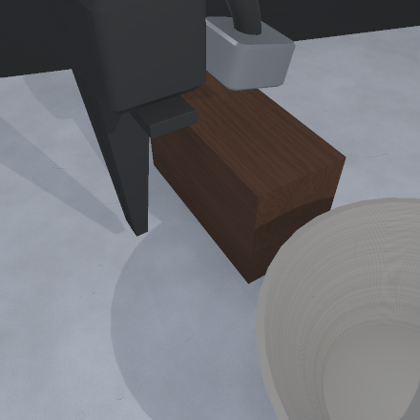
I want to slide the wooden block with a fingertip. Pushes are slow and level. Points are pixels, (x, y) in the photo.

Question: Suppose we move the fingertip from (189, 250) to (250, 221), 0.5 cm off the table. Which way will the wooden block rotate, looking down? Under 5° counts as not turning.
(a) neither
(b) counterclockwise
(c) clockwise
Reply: b
